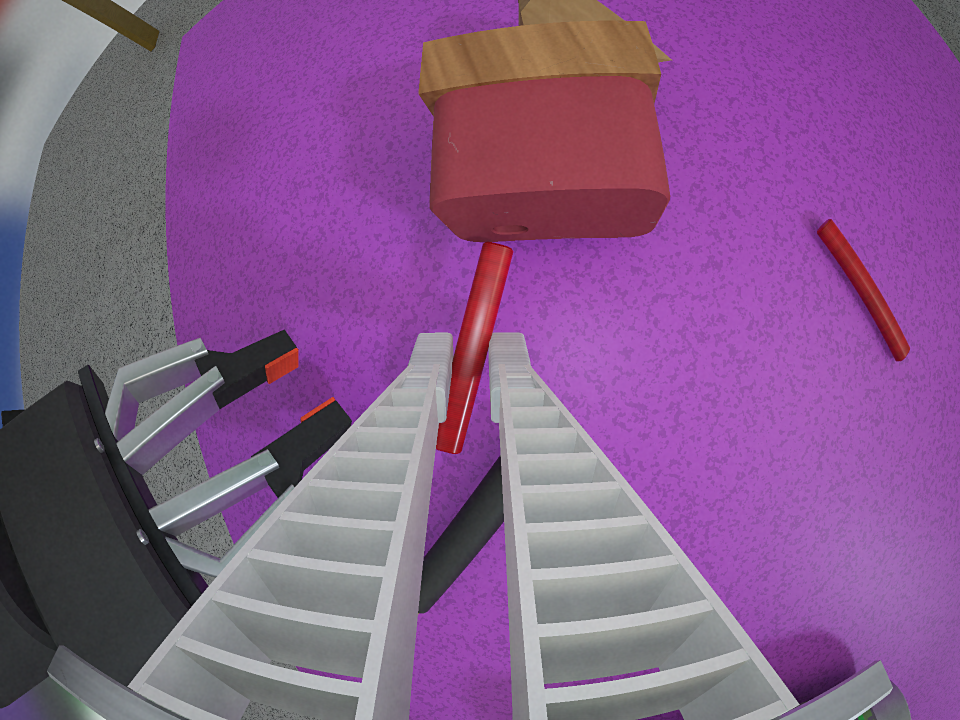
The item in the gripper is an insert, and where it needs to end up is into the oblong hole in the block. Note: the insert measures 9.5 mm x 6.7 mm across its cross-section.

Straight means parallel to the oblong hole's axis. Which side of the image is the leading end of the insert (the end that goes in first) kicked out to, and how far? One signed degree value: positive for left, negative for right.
-14.7°

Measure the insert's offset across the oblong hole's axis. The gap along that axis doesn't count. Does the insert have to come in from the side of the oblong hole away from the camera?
Yes

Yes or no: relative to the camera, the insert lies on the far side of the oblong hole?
Yes

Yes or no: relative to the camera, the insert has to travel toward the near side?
Yes

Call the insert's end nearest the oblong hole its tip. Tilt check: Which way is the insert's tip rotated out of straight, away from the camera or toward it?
The tip is rotated 4.0° toward the camera.

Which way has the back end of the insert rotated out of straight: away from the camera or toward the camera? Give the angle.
Away from the camera, 4.0°

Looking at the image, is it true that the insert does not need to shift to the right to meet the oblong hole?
No
